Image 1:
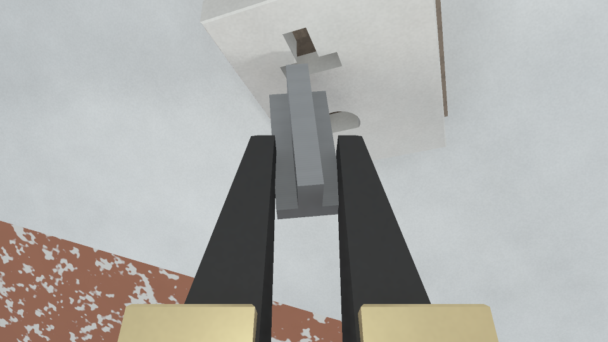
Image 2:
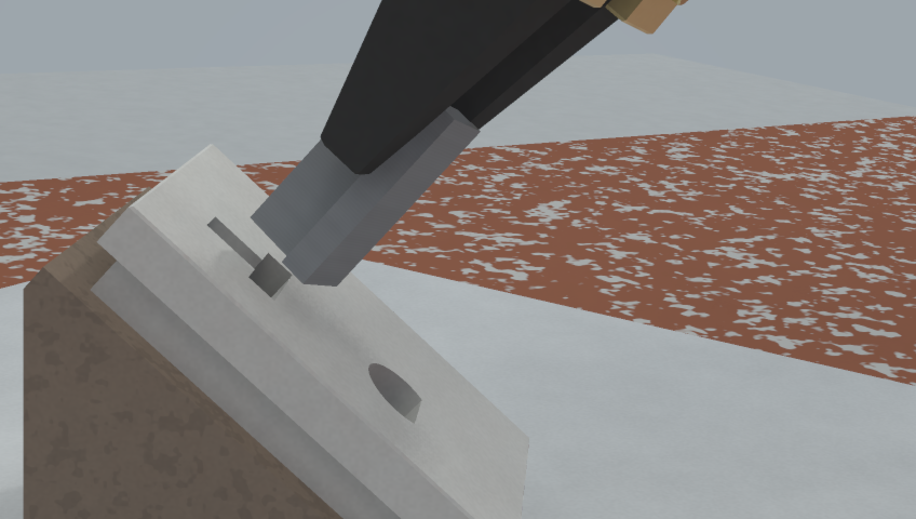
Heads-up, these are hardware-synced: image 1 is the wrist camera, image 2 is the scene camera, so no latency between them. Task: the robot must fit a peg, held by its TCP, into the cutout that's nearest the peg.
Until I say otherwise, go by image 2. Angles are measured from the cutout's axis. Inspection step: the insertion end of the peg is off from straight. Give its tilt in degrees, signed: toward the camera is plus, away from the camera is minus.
4°

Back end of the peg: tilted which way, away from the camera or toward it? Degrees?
Away from the camera, 4°

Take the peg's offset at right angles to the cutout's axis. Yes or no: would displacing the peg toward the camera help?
No

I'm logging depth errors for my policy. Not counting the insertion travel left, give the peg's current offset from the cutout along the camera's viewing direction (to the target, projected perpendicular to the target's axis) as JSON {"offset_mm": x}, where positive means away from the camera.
{"offset_mm": -3.2}

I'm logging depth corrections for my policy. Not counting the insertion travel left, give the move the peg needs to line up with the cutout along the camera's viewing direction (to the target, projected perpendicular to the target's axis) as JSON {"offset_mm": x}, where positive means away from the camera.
{"offset_mm": 3.2}

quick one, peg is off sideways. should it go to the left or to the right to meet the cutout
to the left

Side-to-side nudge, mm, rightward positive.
-3.9 mm

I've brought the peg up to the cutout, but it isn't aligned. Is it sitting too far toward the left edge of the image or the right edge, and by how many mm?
The right edge, 3.9 mm
